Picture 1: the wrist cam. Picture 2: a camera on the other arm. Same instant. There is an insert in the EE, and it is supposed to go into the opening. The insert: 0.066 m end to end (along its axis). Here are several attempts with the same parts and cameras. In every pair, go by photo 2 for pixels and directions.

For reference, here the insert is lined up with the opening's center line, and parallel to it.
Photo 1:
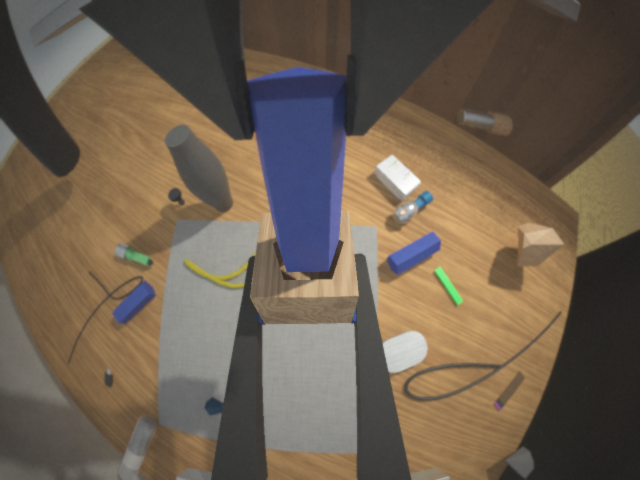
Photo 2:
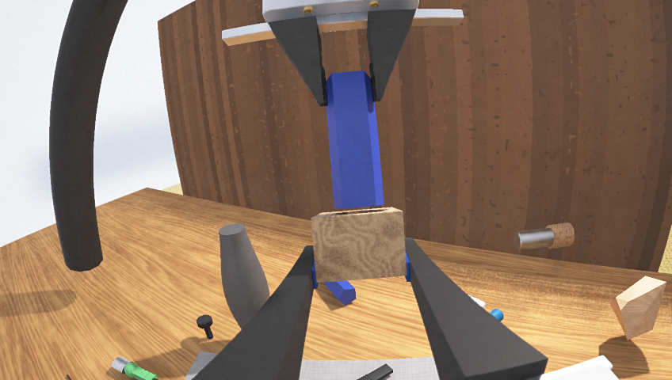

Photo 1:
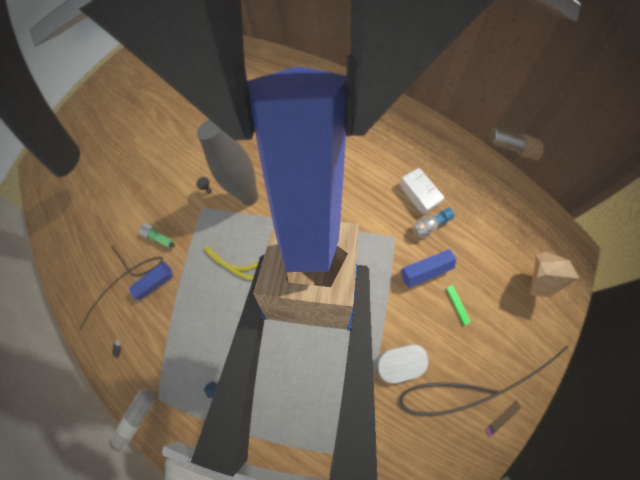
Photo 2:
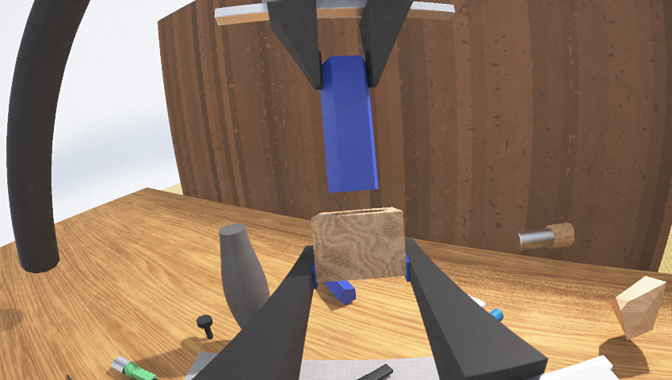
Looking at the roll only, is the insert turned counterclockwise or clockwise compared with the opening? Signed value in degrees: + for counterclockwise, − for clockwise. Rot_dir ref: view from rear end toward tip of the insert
9
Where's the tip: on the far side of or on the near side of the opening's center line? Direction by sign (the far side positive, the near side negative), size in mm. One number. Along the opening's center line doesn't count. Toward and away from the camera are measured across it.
-2
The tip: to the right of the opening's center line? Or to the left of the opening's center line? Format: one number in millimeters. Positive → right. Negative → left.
-2
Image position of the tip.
(354, 191)
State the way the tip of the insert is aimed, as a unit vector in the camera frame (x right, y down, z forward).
[0.08, 1.00, -0.02]

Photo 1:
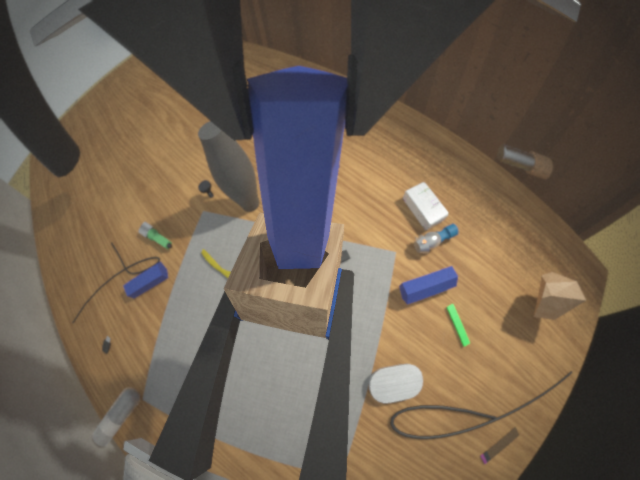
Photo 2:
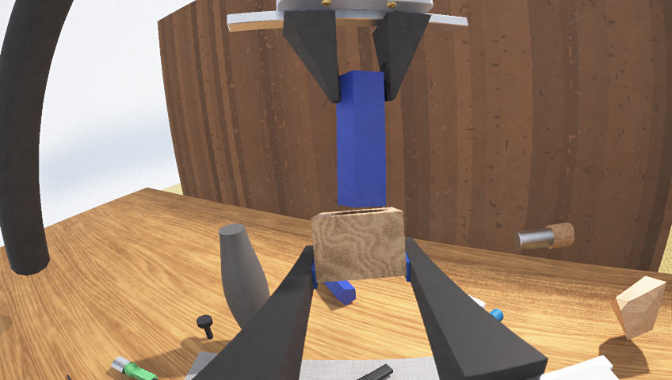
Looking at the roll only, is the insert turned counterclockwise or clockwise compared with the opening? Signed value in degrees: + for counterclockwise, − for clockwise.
16
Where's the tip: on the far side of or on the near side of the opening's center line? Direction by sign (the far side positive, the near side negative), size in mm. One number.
4
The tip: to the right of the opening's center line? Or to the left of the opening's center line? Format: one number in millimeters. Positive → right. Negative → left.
2
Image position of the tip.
(363, 204)
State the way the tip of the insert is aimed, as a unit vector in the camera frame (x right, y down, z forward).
[0.01, 1.00, 0.07]

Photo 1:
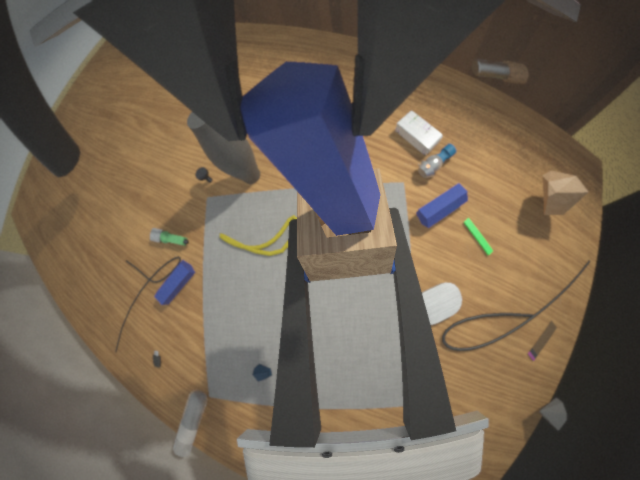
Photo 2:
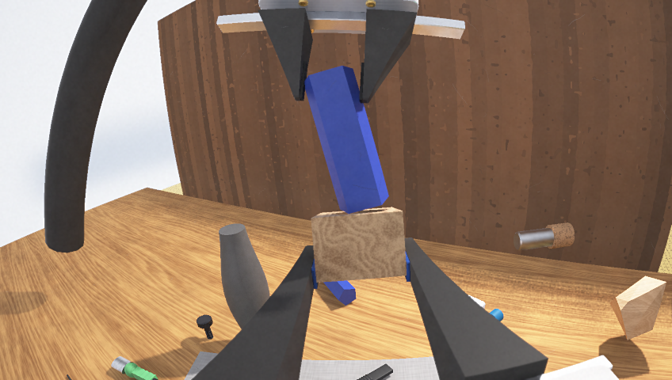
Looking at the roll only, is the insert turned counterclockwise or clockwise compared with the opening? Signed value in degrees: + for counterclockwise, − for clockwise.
-2
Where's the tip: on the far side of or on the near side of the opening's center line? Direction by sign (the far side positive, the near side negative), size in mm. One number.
-2
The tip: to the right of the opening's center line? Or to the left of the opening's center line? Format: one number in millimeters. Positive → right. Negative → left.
3
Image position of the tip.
(364, 204)
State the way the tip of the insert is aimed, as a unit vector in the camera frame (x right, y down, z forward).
[0.28, 0.95, 0.15]

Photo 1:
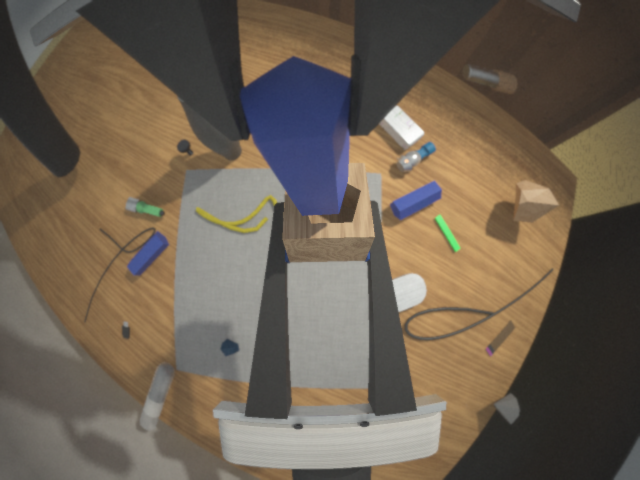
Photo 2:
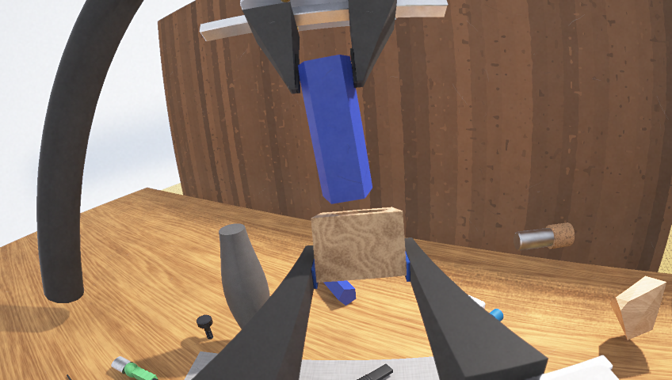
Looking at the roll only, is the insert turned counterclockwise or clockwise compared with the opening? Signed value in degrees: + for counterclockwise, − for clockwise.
0
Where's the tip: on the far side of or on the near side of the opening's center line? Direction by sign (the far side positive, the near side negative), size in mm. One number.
-2
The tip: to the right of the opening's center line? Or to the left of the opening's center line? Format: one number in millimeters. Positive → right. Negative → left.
-5
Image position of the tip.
(347, 194)
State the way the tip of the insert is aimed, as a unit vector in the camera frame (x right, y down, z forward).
[0.18, 0.94, 0.27]
